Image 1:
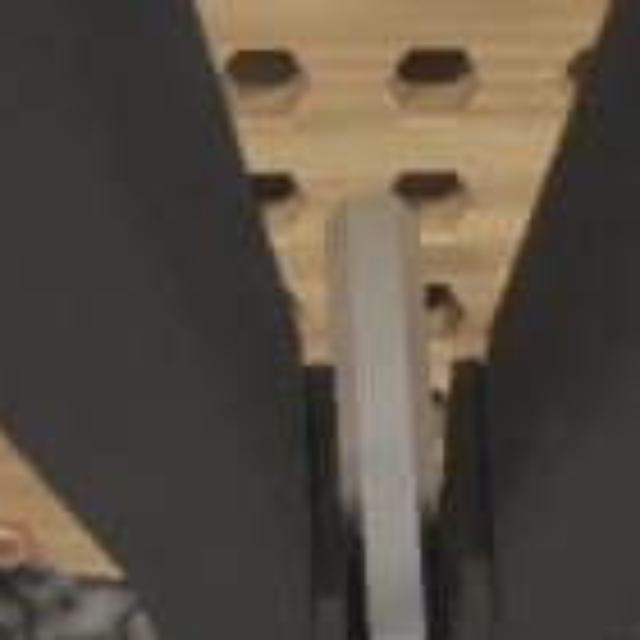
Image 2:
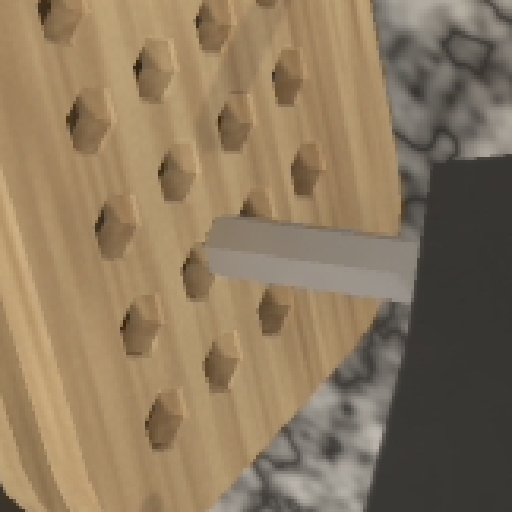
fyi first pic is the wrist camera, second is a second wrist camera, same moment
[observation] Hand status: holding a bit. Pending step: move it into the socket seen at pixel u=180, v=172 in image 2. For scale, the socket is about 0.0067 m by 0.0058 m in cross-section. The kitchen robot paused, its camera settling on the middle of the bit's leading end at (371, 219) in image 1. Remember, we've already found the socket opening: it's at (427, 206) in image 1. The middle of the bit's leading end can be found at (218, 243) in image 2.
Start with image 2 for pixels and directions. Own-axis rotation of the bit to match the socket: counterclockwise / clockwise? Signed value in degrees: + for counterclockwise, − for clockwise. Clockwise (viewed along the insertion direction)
-2
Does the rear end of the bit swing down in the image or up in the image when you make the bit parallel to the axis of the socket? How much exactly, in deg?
1° down
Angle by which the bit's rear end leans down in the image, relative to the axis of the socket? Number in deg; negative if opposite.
-1
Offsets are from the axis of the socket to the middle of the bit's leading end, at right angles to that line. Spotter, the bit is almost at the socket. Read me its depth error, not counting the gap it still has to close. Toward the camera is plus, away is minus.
+1 mm
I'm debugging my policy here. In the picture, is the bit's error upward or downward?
Downward
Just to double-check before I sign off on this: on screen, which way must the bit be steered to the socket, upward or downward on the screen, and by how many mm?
Upward, 6 mm
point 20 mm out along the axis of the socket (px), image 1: (444, 410)
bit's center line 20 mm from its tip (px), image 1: (384, 442)
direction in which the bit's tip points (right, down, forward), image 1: [-0.03, -0.80, 0.60]
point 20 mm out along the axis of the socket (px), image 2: (354, 198)
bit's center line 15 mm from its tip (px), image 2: (355, 262)
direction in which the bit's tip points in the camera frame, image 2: [-0.90, -0.10, 0.42]
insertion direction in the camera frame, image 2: [-0.88, -0.12, 0.46]
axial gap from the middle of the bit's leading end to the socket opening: 7 mm
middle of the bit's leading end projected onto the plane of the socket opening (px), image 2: (161, 234)
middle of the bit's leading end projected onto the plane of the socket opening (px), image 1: (367, 153)
